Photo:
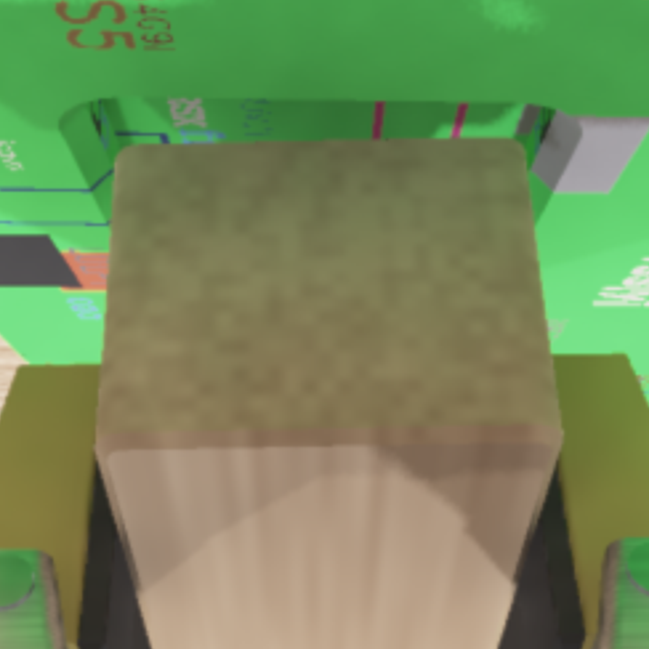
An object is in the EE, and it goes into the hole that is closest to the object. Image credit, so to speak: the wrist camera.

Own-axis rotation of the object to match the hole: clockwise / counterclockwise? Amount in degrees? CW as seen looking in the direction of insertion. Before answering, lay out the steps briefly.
Across its leading end, its midline runs from (154, 310) to (484, 303)
Matched to the hole, that would run from (154, 310) to (484, 303)
So it's rolled about 0°
Final answer: 0°

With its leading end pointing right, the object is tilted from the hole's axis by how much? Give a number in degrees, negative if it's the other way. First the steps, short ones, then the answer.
Leading end at (319, 307)
20 mm back along its center line: (324, 498)
If it were straight, that would be at (314, 525)
The difference has a component of 9.2 px right
At about 11.53 px/mm, that's 9.2 / 11.53 = 0.8 mm
Its tail end leans asin(0.8 / 20) = 2° that way, so its leading end points left
Final answer: -2

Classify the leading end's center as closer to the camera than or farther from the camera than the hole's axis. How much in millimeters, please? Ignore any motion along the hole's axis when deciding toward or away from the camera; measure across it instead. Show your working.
Leading end at (319, 307), hole at (319, 217)
Gap along the axis ≈ 8.8 mm
Pushed straight in, it lands at (321, 213)
Its miss has a component of 3.8 px closer to the camera
Scale that way ≈ 3.58 px/mm
Offset = 3.8 / 3.58 = 1.1 mm
Final answer: 1.1 mm closer

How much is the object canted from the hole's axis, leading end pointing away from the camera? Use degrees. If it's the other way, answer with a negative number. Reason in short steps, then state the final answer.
If it were straight, the object would be seen about 75° from end-on
It's seen about 52° from end-on
Its tail end leans 75 - 52 = 23° closer to the camera, so its leading end points farther from the camera
Final answer: +23
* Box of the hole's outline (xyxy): [74, 107, 566, 291]
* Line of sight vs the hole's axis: 71°
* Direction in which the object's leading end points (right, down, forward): [-0.02, -0.88, 0.48]
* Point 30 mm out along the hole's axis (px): (312, 539)
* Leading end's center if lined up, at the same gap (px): (317, 310)
